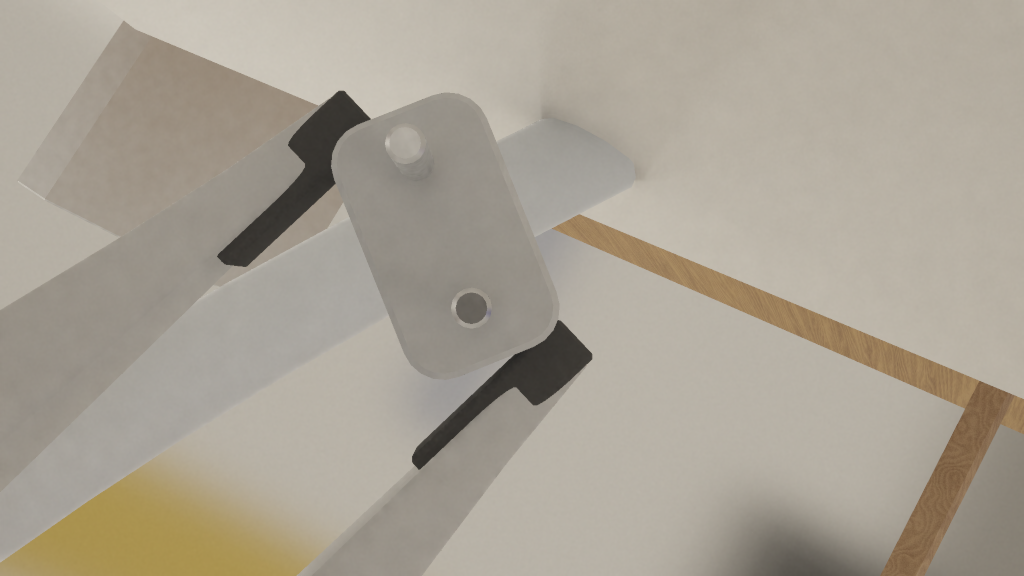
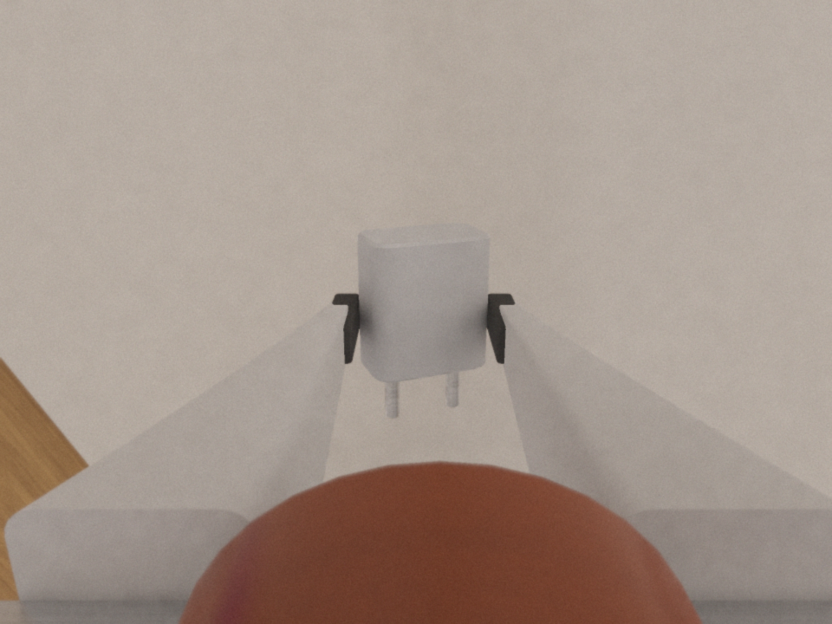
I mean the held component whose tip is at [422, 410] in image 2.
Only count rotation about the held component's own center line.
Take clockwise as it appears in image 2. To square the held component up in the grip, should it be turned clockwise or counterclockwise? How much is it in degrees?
21° clockwise
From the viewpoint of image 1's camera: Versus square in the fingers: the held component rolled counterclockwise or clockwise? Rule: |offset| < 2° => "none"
Clockwise
